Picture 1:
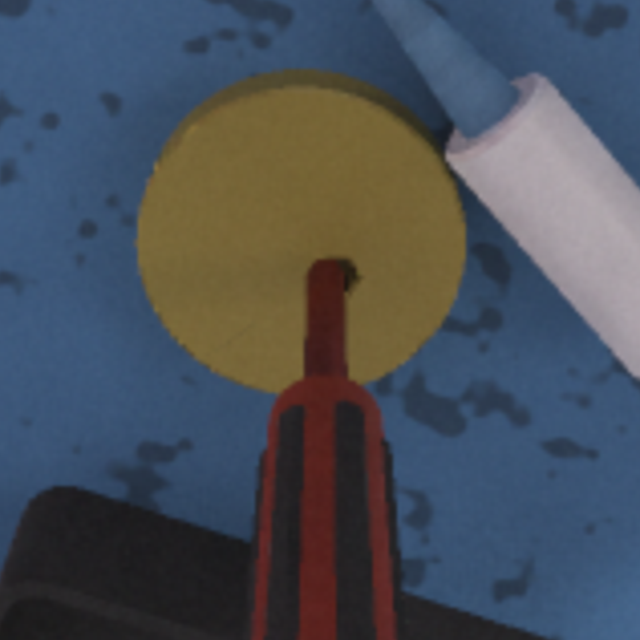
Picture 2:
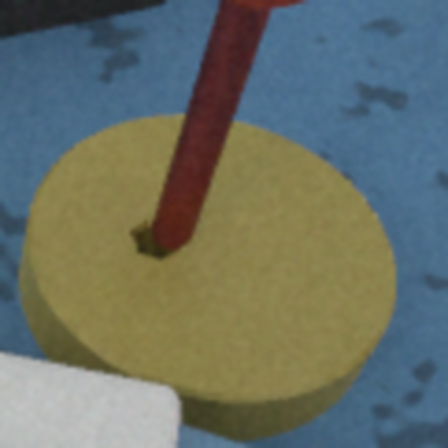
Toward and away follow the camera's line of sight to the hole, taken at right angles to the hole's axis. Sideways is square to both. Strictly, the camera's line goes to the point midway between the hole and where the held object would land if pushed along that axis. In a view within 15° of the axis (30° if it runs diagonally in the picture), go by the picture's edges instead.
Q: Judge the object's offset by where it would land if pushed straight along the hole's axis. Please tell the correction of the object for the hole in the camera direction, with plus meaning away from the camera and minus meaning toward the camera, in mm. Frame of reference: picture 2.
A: -1.1 mm

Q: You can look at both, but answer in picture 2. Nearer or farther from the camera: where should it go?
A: nearer

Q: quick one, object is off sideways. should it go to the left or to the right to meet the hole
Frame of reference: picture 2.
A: to the left

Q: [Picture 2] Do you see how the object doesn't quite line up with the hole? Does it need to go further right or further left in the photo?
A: It needs to go further left.

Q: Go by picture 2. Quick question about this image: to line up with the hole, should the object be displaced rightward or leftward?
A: It should be displaced leftward.
